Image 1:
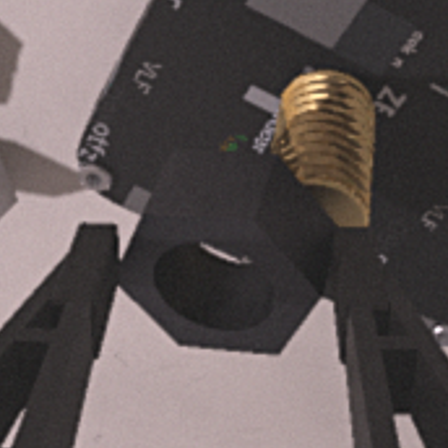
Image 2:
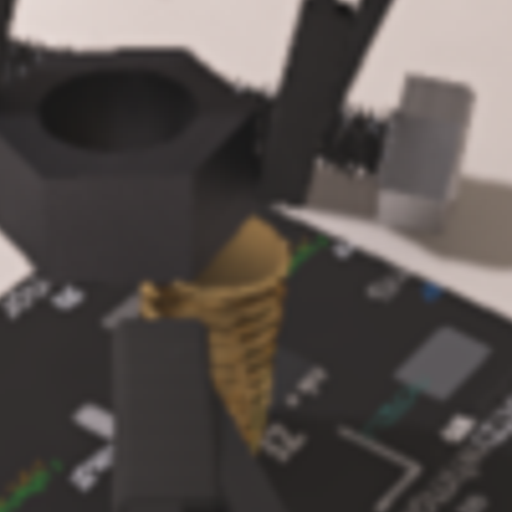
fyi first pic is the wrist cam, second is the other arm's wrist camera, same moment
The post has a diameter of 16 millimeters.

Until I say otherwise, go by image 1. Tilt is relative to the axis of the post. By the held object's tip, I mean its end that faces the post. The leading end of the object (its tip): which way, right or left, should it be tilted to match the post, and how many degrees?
Left, 6°
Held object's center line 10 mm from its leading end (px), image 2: [118, 138]
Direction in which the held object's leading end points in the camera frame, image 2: [0.04, 0.84, 0.54]
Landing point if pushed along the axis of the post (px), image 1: [240, 212]
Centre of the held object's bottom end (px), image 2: [121, 216]
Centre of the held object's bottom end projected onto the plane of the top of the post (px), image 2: [120, 229]
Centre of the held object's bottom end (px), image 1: [238, 220]
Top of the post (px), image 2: [217, 247]
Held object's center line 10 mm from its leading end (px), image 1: [220, 269]
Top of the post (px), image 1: [314, 221]
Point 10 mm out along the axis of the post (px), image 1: [308, 272]
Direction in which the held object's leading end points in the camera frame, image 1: [0.23, -0.62, 0.75]
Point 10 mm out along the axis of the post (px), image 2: [227, 171]
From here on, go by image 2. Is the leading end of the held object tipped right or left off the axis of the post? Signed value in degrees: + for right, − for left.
6
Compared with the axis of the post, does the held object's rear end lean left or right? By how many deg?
6° left
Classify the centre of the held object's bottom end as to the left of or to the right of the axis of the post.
Left
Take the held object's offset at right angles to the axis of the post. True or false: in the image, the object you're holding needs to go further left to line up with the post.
False
